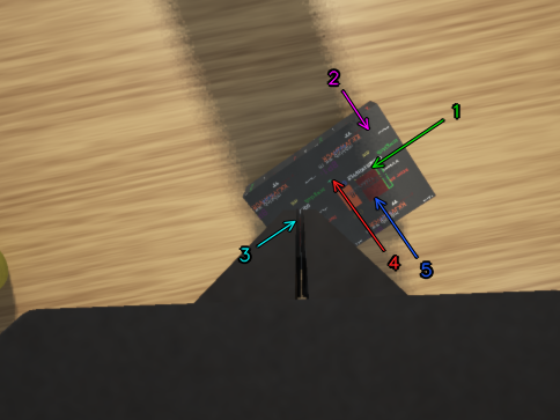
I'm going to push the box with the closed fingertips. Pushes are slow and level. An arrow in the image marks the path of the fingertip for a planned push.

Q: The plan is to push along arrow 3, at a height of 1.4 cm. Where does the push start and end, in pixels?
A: From (257, 246) to (294, 221)

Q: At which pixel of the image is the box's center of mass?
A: (338, 190)

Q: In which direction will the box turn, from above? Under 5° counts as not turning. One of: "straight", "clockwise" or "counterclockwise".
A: straight
